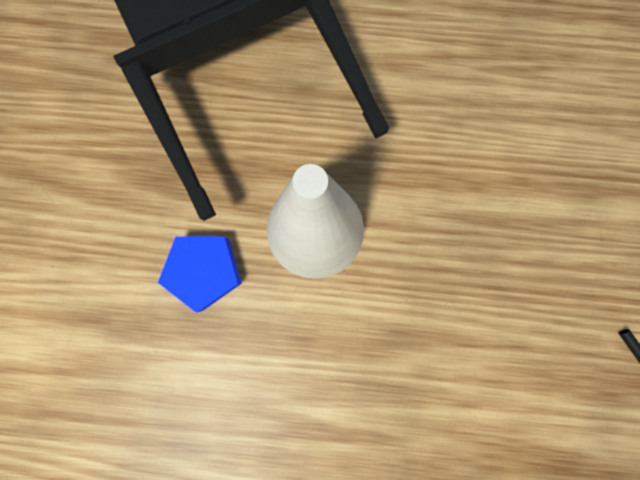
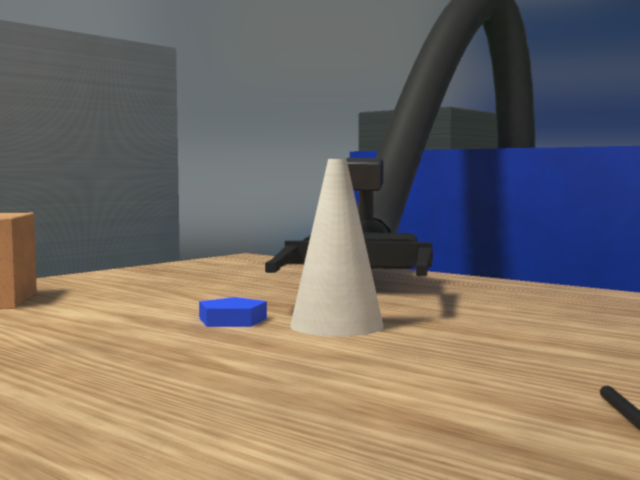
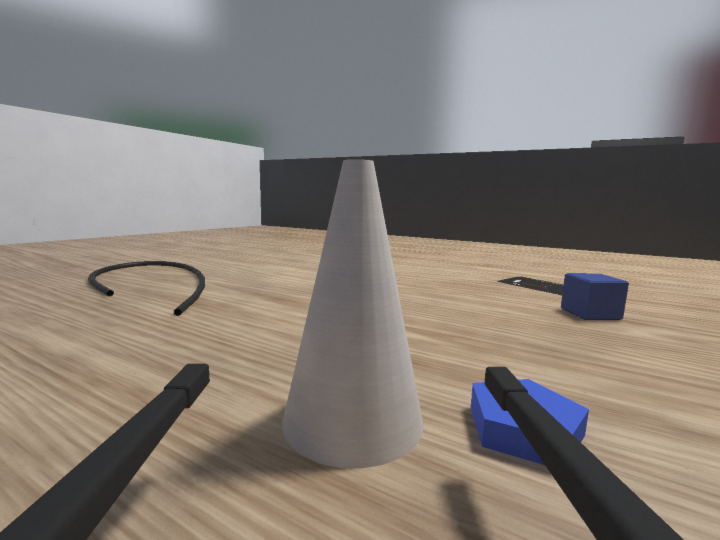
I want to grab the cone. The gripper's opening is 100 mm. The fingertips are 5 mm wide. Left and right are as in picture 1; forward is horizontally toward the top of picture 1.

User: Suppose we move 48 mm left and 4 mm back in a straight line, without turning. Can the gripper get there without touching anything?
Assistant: Yes
